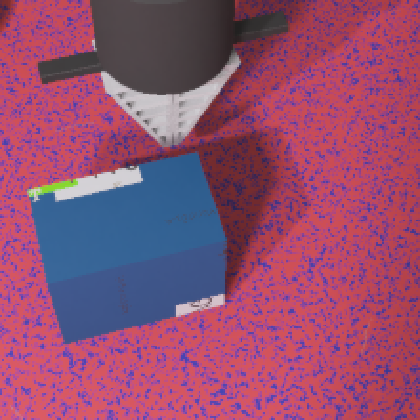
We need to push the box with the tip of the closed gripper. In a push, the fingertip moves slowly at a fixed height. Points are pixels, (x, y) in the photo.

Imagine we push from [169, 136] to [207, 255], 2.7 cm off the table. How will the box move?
It slides, and turns clockwise by about 45° (seen from above).

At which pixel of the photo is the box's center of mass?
[129, 249]

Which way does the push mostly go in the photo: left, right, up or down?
down
